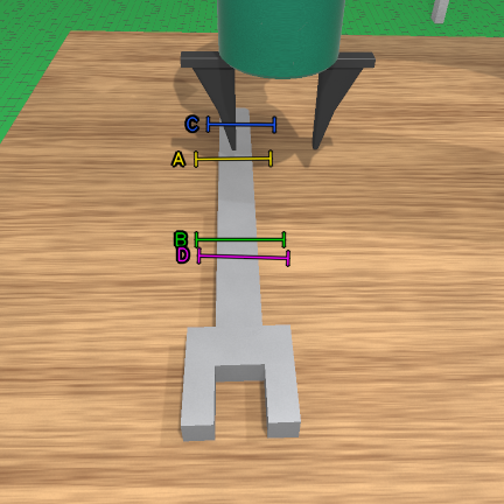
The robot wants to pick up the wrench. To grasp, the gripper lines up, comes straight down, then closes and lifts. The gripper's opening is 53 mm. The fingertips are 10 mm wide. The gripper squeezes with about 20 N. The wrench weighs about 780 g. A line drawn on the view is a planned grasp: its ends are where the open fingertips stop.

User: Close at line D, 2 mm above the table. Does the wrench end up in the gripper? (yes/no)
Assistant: yes
